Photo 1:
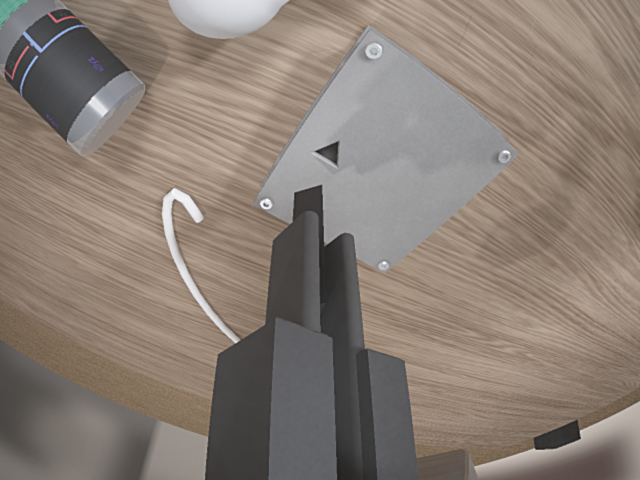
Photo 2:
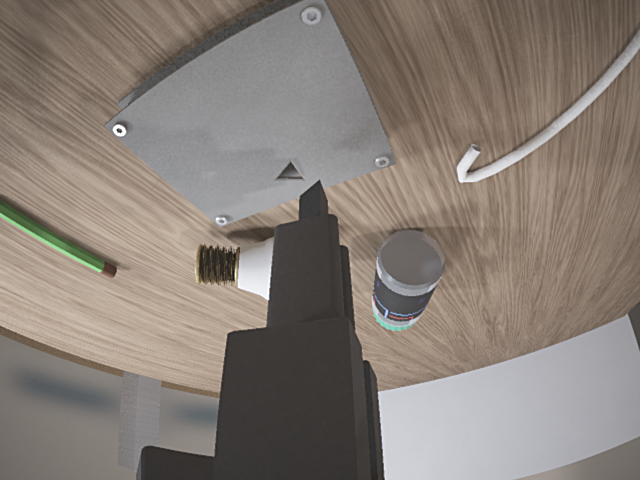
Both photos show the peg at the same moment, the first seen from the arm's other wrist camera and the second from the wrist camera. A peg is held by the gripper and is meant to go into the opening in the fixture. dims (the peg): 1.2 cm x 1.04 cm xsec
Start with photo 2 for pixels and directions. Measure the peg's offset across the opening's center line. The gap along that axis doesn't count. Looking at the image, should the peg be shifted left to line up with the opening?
Yes

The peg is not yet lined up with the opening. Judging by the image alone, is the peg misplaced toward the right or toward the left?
Toward the right

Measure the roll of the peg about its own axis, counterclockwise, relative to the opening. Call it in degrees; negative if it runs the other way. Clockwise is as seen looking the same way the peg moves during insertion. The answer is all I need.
-9

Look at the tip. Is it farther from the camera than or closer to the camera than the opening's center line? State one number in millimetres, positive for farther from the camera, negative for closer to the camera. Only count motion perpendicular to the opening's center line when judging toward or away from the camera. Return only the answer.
-5

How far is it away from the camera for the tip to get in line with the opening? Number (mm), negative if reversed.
+5

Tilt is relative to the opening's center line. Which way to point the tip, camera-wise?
Toward the camera.

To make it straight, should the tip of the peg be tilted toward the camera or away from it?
The tip should be tilted 8° toward the camera.

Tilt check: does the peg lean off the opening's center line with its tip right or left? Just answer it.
right

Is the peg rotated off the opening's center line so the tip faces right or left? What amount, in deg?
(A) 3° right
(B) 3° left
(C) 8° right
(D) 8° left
A
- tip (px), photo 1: (311, 193)
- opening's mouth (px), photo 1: (329, 154)
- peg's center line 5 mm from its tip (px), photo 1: (311, 202)
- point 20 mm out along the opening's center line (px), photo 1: (324, 179)
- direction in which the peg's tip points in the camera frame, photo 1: [-0.01, -0.75, 0.66]
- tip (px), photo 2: (315, 191)
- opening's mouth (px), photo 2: (290, 174)
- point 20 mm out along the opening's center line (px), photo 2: (290, 209)
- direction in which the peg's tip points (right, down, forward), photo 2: [-0.01, -0.75, 0.66]
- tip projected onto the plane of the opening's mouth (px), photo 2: (313, 164)
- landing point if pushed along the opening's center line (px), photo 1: (315, 173)
